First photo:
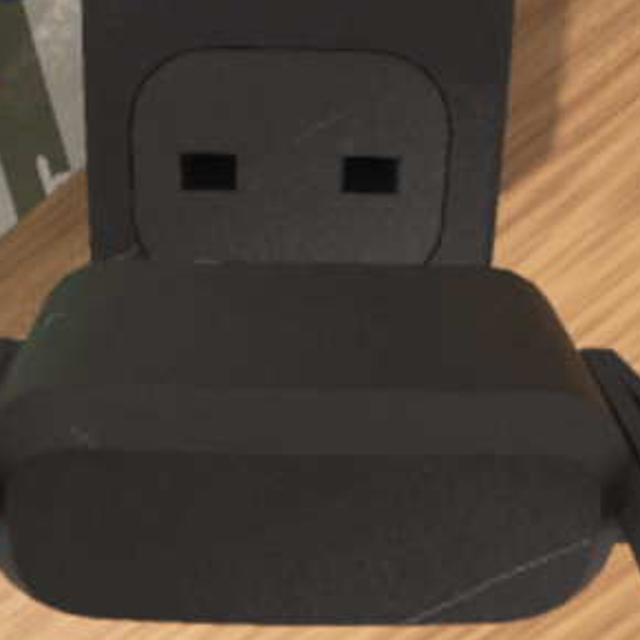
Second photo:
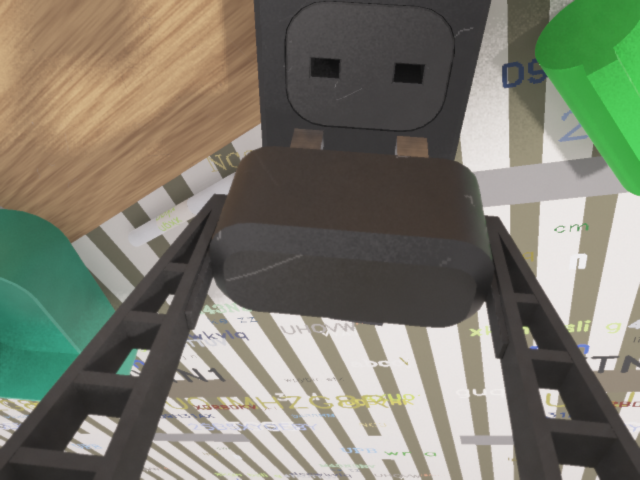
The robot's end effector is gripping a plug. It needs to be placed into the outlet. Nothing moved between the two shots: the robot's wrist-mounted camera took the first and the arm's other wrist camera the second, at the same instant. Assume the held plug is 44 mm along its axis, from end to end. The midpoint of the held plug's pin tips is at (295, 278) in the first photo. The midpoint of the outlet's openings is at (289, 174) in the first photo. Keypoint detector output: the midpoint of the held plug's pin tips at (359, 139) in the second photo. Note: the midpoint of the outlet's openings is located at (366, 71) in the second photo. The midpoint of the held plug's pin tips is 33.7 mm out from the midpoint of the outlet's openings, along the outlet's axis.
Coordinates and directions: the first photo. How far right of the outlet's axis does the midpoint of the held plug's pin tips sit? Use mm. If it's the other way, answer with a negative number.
0
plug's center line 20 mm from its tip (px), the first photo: (298, 370)
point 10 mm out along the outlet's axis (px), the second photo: (365, 89)
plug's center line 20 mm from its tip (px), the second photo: (354, 197)
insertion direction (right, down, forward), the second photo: [0.10, -0.69, 0.72]
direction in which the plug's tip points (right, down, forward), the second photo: [0.10, -0.69, 0.72]
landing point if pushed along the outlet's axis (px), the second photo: (365, 69)
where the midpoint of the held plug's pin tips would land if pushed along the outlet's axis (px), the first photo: (291, 178)
